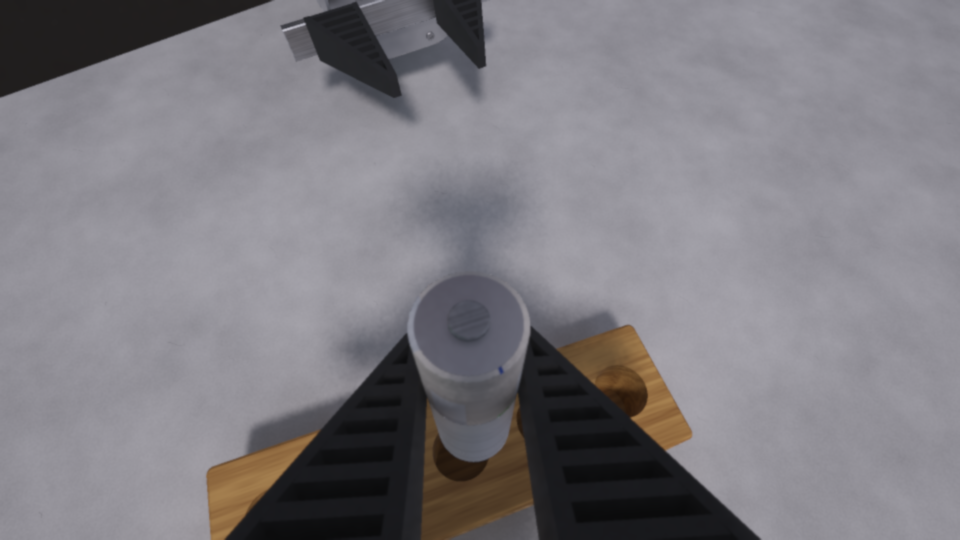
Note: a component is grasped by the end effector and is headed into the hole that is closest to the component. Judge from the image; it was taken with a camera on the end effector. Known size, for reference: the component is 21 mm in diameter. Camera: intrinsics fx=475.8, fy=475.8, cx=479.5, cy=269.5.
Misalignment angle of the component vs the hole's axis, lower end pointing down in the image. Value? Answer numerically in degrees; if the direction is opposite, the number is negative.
1

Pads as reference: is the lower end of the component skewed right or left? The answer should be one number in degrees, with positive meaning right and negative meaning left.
0

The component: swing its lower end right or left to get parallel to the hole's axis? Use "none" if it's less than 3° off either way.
none

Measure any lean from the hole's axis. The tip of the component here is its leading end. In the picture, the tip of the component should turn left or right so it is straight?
left
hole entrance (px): (461, 450)
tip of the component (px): (473, 424)
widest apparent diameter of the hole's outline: 61 px
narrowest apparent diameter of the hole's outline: 57 px
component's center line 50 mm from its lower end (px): (470, 364)
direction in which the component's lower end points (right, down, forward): [0.00, 0.52, 0.85]
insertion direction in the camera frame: [-0.03, 0.50, 0.86]
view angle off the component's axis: 14°

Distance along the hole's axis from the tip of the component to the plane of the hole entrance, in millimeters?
Unclear when looking along the axis: roughly 39 to 59 mm. A side view would settle it.
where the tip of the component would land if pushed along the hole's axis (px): (471, 450)
